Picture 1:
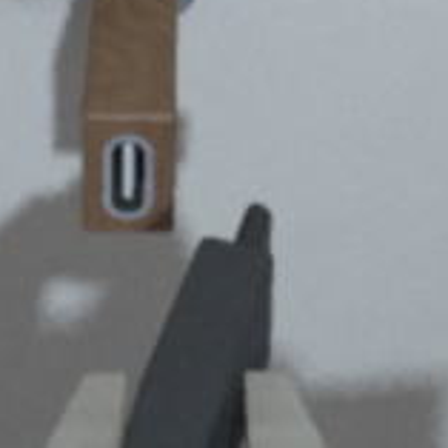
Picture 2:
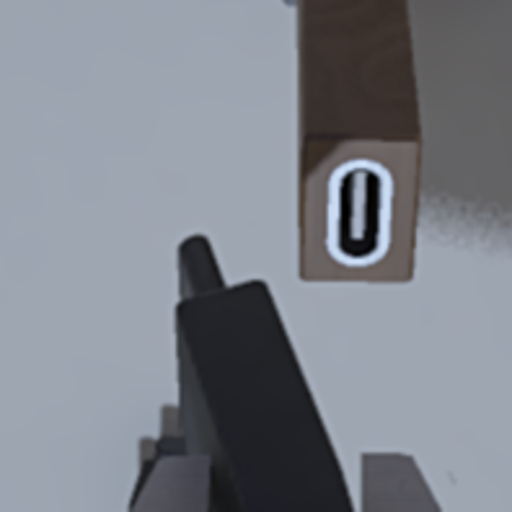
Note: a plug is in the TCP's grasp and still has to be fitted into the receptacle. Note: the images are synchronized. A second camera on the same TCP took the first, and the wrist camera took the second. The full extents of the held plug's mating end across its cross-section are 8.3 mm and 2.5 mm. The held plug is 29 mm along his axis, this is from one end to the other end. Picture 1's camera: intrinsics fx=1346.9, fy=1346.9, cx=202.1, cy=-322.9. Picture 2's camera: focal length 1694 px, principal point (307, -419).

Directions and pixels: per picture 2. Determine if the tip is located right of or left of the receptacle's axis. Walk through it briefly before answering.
Tip at (194, 274), receptacle at (359, 213)
Gap along the axis ≈ 6.7 mm
Pushed straight in, it lands at (198, 207)
Its miss has a component of 161.0 px left
Scale that way ≈ 13.02 px/mm
Offset = 161.0 / 13.02 = 12.4 mm
Answer: Left
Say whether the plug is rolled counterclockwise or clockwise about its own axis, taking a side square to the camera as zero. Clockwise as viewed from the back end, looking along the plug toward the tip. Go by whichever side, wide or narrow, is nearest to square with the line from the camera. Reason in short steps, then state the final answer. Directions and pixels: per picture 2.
Across its tip, its midline runs from (177, 279) to (210, 270)
Square to the camera, that would run from (177, 281) to (210, 267)
So it's rolled about 12° clockwise
Answer: Clockwise
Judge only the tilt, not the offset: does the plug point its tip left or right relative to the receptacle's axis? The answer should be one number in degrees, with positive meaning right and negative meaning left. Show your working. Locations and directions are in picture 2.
Tip at (194, 274)
10 mm back along its center line: (233, 384)
If it were straight, that would be at (186, 388)
The difference has a component of 46.6 px right
At about 14.75 px/mm, that's 46.6 / 14.75 = 3.2 mm
Its back end leans asin(3.2 / 10) = 19° that way, so its tip points left
Answer: -19
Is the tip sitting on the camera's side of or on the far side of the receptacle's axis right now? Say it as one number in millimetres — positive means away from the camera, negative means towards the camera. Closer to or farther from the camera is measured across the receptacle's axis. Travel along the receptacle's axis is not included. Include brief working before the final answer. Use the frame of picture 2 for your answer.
Picture 2: tip at (194, 274), receptacle at (359, 213)
Picture 1: tip at (259, 236), receptacle at (128, 177)
Let g be the gap along the axis, d the offset away from picture 2's camera, and s the offset to the right in picture 2
s ≈ -12.4 mm
In picture 2 it looks 3.6 mm out along the axis: 0.69 g + 0.72 d + 0.05 s = 3.6
In picture 1 it looks 4.6 mm out along the axis: 0.69 g - 0.72 d + 0.03 s = 4.6
Solving: g = 6.7 mm, d = -0.5 mm
Answer: -0.5
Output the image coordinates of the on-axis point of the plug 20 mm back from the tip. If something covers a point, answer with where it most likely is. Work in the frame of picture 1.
(191, 418)
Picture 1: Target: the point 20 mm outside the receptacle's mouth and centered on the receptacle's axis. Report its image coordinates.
(118, 355)
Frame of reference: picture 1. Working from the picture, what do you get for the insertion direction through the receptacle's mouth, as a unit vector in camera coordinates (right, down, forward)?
[-0.01, -0.40, 0.92]
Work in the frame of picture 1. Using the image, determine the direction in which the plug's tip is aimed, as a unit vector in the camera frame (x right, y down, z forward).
[0.31, -0.36, 0.88]
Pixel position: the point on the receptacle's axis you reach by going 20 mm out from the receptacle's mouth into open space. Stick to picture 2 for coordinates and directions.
(371, 437)
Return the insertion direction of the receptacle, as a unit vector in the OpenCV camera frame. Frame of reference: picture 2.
[-0.01, -0.40, 0.92]
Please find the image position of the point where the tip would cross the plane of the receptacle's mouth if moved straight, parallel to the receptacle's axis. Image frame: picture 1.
(255, 183)
